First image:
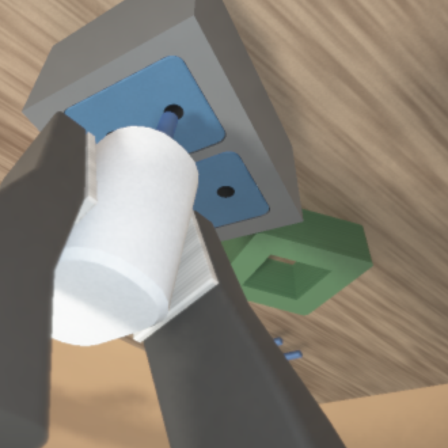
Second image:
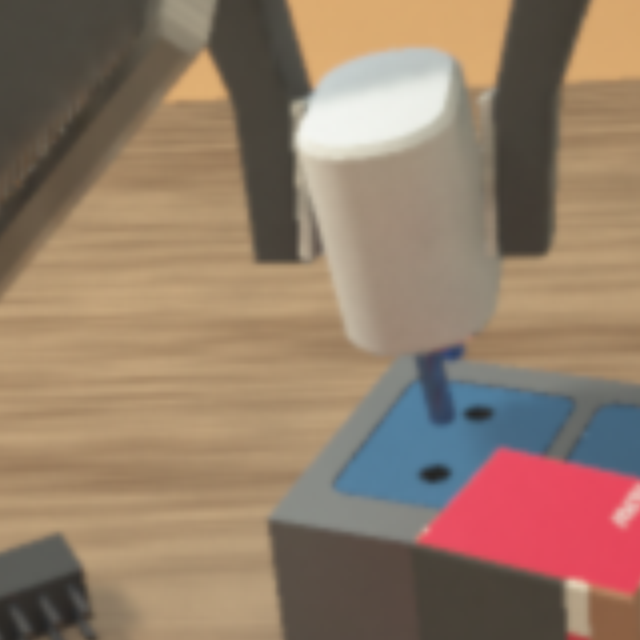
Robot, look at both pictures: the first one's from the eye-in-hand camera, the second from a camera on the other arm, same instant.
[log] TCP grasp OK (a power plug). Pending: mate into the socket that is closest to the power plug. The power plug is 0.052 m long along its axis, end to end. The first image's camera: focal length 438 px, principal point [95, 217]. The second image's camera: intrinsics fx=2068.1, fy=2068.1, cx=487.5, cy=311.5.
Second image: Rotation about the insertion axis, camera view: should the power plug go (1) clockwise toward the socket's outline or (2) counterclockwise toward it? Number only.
1
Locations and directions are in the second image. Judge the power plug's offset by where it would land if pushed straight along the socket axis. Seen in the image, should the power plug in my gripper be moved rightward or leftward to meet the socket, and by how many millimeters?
Rightward, 0.6 mm
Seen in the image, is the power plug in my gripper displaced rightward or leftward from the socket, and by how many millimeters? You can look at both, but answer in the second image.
Leftward, 0.6 mm
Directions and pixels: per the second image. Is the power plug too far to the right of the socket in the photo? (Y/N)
N
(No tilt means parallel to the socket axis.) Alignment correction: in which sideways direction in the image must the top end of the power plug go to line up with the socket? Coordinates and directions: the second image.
Right
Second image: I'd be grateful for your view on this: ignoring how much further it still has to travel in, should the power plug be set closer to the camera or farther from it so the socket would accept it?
closer
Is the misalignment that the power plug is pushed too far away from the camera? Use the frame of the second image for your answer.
Yes
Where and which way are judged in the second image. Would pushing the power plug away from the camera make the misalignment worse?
Yes
